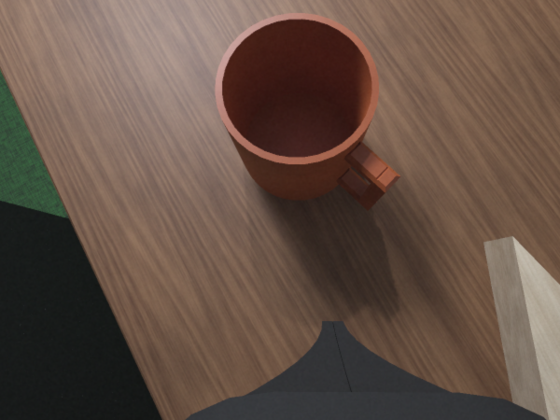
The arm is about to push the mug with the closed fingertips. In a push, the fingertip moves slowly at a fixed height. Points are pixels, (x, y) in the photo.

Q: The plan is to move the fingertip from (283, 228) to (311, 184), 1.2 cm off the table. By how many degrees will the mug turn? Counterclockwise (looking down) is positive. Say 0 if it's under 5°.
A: 8

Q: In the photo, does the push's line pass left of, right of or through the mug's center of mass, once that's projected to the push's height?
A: Right of it

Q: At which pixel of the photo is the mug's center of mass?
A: (304, 130)
